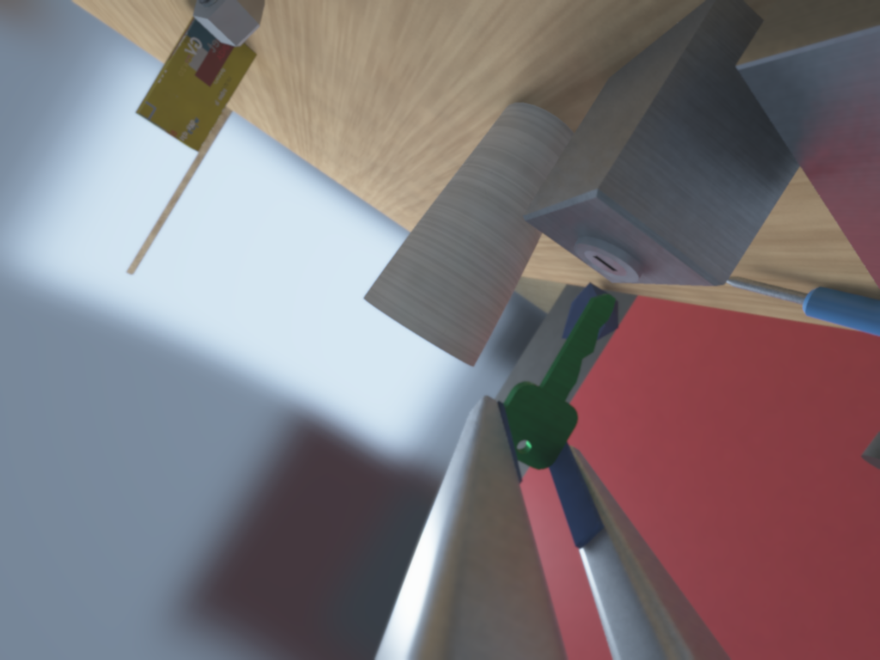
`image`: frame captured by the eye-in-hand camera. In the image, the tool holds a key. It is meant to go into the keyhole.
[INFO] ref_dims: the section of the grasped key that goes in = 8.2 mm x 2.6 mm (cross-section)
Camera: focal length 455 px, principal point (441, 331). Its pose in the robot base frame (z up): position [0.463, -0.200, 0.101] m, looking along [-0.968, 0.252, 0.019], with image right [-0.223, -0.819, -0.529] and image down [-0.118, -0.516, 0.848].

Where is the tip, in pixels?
(610, 295)
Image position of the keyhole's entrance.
(605, 263)
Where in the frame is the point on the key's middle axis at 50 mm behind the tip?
(520, 447)
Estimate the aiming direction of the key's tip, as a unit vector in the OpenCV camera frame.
[0.50, -0.87, -0.05]
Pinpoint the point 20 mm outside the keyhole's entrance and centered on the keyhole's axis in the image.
(570, 318)
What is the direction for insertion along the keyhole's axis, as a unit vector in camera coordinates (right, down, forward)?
[0.53, -0.85, -0.02]
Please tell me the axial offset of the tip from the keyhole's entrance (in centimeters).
1.06 cm
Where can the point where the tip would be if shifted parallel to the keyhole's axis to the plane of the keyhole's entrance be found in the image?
(630, 263)
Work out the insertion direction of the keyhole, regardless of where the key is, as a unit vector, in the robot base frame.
[0.00, 0.00, -1.00]
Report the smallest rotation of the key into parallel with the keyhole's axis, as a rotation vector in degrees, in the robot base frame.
[-2, 2, 0]
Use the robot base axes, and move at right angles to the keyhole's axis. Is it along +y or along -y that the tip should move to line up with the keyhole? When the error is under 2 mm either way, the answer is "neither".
+y
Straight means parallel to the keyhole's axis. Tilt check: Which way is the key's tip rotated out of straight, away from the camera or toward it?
The tip is rotated 2° toward the camera.
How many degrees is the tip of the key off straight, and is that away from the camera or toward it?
2°, toward the camera
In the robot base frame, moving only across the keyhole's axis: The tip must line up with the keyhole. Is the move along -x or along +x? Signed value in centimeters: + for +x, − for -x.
-1.09
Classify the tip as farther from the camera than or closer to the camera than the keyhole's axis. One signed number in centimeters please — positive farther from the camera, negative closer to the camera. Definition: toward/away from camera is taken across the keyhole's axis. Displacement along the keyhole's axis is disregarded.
-1.10
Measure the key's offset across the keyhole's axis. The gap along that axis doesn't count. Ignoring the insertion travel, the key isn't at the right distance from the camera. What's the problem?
It's too close to the camera.
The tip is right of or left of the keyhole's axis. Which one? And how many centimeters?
right, 0.61 cm
